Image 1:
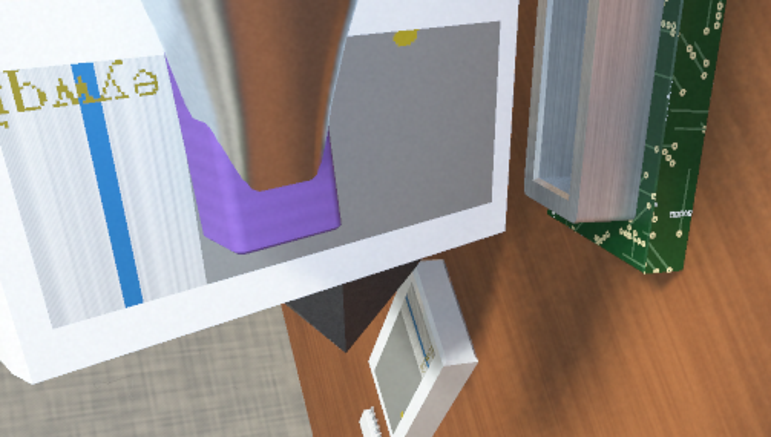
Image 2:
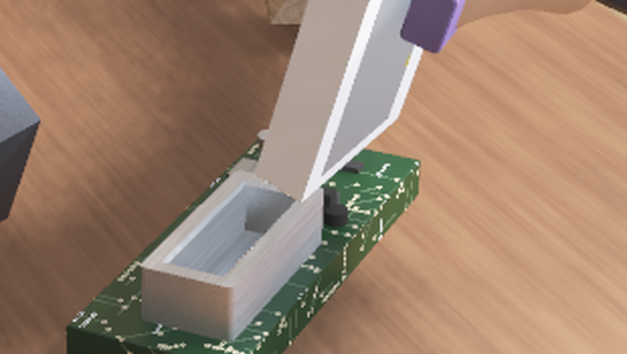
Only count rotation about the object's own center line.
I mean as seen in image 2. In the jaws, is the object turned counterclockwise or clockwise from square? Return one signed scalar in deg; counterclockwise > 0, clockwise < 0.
-7
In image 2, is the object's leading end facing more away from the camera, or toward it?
away
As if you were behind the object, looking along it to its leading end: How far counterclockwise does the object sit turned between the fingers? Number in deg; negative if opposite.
-7
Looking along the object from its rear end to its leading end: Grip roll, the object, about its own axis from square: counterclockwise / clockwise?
clockwise
